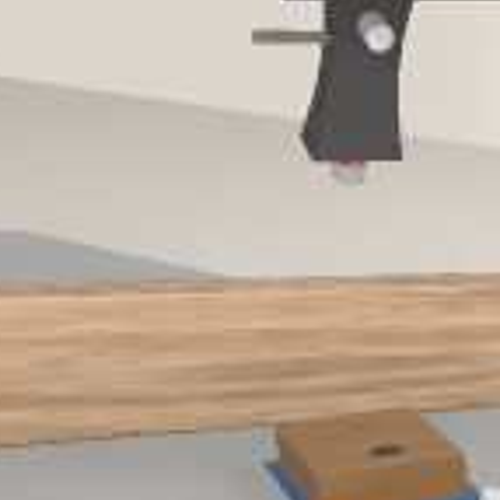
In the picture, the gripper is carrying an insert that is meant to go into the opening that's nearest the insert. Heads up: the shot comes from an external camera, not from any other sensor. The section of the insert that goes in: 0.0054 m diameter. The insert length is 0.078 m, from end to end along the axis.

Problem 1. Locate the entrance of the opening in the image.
(386, 451)

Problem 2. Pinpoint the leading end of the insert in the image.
(348, 178)

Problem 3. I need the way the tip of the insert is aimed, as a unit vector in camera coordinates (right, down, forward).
[-0.15, 0.86, 0.49]

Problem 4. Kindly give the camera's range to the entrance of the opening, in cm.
27.1 cm

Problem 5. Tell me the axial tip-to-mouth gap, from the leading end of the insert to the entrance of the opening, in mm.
47 mm

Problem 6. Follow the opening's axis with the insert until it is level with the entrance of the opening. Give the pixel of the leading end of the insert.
(369, 451)

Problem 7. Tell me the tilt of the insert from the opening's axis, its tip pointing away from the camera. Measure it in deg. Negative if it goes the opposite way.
19

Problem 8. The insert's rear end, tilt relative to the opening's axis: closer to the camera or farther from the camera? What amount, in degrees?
Closer, 19°

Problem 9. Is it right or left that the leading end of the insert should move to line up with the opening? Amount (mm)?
Right, 3 mm

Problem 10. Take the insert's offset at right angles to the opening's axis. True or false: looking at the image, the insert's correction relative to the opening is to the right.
True

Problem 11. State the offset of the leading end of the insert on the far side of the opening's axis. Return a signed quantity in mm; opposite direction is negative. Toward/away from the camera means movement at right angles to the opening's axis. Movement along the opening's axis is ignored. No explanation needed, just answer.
1

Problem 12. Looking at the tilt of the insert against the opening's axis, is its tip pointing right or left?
Left

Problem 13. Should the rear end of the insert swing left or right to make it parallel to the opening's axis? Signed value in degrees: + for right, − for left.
-9
